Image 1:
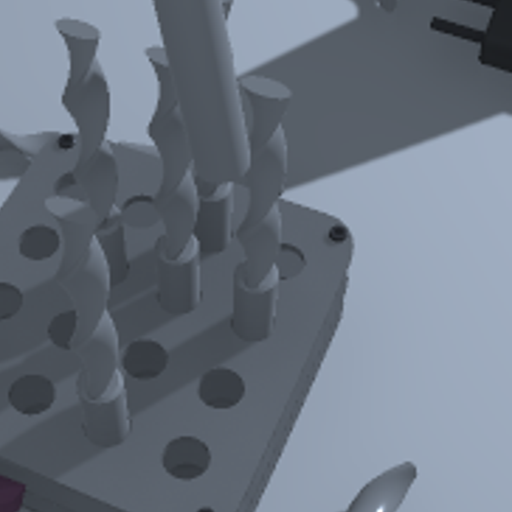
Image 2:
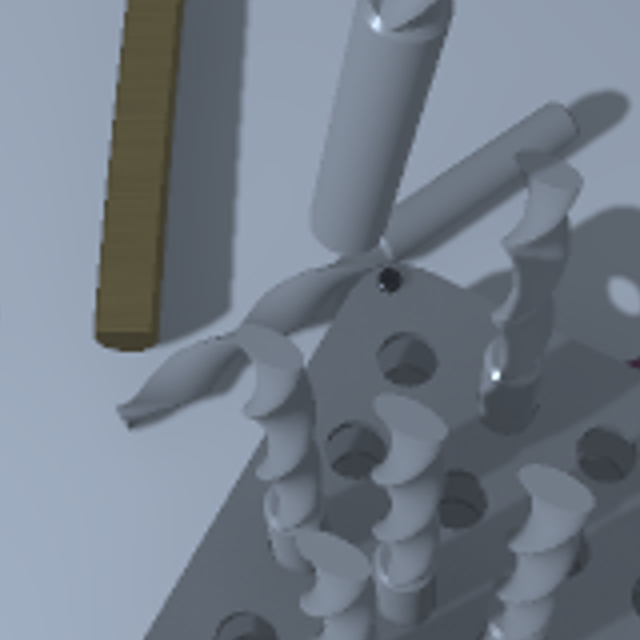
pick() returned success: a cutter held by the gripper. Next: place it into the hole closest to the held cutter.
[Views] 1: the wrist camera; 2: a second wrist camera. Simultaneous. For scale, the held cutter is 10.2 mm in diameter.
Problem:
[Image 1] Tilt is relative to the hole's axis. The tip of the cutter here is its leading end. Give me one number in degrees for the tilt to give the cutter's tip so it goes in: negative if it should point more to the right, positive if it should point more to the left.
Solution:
+7.9°

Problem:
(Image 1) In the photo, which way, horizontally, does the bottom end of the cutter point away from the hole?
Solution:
Right

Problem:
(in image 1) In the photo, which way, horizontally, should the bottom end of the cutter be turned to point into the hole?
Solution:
Left
